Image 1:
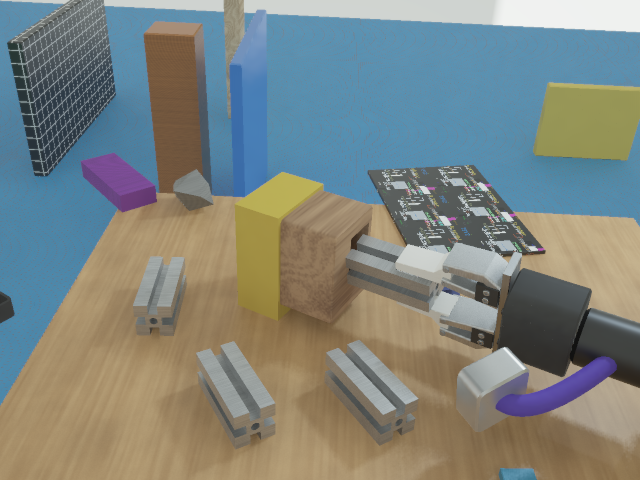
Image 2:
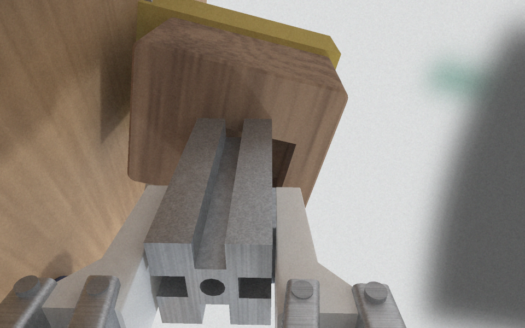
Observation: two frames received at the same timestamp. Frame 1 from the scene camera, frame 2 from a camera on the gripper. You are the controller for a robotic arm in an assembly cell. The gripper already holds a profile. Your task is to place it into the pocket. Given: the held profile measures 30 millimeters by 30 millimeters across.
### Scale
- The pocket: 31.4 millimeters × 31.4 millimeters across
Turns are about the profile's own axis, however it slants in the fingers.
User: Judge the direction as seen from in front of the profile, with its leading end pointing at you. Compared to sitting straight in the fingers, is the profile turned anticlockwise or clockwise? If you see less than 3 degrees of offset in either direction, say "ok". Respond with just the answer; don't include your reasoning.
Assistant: ok
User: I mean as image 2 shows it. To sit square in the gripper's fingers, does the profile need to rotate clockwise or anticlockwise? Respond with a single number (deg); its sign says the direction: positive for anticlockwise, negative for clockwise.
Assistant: 0
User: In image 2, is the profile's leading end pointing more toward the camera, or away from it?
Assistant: Away
